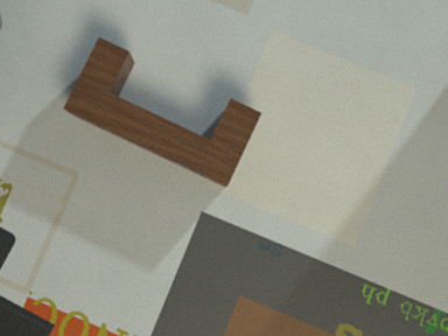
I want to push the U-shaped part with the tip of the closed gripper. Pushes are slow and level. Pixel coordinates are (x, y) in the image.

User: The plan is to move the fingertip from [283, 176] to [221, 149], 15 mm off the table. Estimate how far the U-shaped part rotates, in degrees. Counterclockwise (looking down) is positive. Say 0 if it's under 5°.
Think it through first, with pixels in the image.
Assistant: In the image, it goes mostly left.
The center of mass is at [160, 122].
The push's line passes through the center of mass.
Pushing left, through the center of mass, slides it with almost no turn.
Answer: 0
